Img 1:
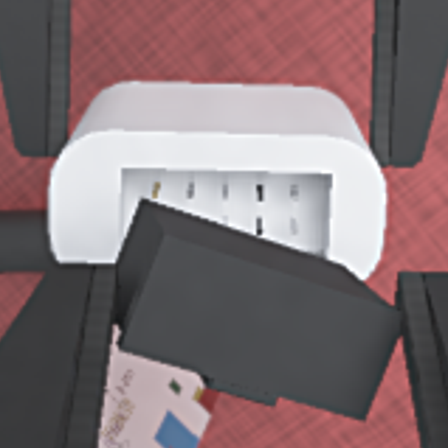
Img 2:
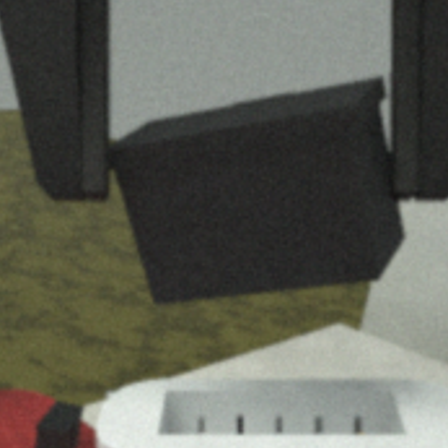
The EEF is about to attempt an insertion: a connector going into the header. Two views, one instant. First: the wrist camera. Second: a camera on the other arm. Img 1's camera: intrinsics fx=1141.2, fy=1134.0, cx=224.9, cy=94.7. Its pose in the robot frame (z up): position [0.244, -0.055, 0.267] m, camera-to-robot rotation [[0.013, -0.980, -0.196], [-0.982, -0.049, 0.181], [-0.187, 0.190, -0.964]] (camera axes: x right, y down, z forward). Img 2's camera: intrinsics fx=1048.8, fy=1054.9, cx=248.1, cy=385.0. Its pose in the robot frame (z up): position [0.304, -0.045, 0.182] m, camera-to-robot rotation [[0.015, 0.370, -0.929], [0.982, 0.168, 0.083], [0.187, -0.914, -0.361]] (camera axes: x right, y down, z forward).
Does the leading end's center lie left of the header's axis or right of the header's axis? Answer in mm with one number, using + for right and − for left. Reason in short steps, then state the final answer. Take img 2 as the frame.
Leading end at (279,273), header at (280,411)
Gap along the axis ≈ 14.2 mm
Pushed straight in, it lands at (278,403)
Its miss has a component of 1.8 px left
Scale that way ≈ 9.47 px/mm
Offset = 1.8 / 9.47 = 0.2 mm
Answer: -0.2
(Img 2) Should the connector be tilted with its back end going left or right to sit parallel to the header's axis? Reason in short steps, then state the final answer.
Leading end at (279,273)
10 mm back along its center line: (256,178)
If it were straight, that would be at (281,174)
The difference has a component of 24.6 px left
At about 10.22 px/mm, that's 24.6 / 10.22 = 2.4 mm
Its back end leans asin(2.4 / 10) = 14° that way, so its leading end points right
Answer: right
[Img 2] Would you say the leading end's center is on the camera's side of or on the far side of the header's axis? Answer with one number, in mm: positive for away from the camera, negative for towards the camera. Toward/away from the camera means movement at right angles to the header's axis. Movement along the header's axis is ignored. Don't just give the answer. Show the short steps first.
Img 2: leading end at (279,273), header at (280,411)
Img 1: leading end at (225,277), header at (225,218)
Let g be the gap along the axis, d the offset away from img 2's camera, and s the offset to the right in img 2
s ≈ -0.2 mm
In img 2 it looks 13.9 mm out along the axis: 0.92 g + 0.4 d = 13.9
In img 1 it looks 6.4 mm out along the axis: 0.3 g + 0.95 d - 0.06 s = 6.4
Solving: g = 14.1 mm, d = 2.3 mm
Answer: 2.3
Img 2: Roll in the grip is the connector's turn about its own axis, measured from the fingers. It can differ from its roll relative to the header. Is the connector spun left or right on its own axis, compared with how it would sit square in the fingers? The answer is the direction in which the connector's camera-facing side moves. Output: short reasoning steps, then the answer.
Across its leading end, its midline runs from (175,285) to (394,260)
Square in the fingers, that would run from (166,300) to (396,245)
So it's rolled about 20° left
Answer: left
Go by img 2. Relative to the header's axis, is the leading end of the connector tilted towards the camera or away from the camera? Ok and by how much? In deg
3° away
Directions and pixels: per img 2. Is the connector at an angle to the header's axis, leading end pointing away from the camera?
yes
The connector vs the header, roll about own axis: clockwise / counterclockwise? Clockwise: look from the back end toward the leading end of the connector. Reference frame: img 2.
clockwise
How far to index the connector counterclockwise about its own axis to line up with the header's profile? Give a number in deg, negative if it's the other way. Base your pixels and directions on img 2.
21
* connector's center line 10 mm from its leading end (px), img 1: (250,309)
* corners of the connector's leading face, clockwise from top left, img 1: (140,195), (343,263), (306,354), (102,292)
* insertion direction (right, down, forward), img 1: [0.00, -0.19, 0.98]
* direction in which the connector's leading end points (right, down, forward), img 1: [-0.24, -0.15, 0.96]
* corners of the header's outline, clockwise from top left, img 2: (165,390), (391,390), (406,435), (157,435)
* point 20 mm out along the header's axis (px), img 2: (282,222)
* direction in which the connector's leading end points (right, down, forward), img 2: [0.24, 0.88, 0.40]
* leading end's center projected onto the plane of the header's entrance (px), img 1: (225,236)
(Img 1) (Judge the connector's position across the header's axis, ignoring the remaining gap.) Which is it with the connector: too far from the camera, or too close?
Too far from the camera, 2.2 mm.
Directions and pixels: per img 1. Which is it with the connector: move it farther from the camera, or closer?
Move it closer to the camera, 2.2 mm.
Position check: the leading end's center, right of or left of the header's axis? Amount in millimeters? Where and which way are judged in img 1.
0.1 mm right
